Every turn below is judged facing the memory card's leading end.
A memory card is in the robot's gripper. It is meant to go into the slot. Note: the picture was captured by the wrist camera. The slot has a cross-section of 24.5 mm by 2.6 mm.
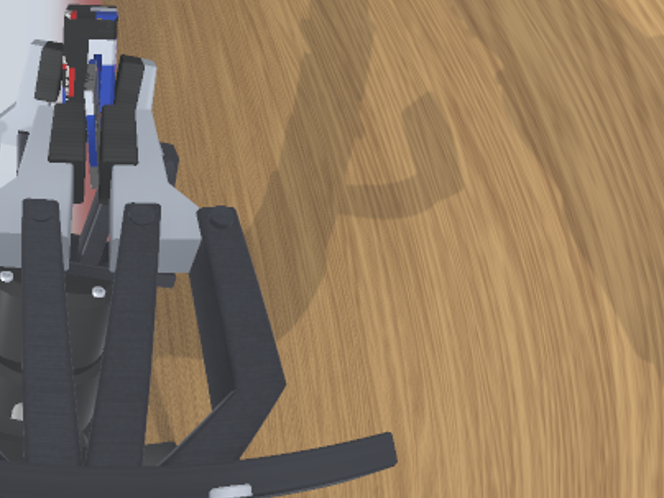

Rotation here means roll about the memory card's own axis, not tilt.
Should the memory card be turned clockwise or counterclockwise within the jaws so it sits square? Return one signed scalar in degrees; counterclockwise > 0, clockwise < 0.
6
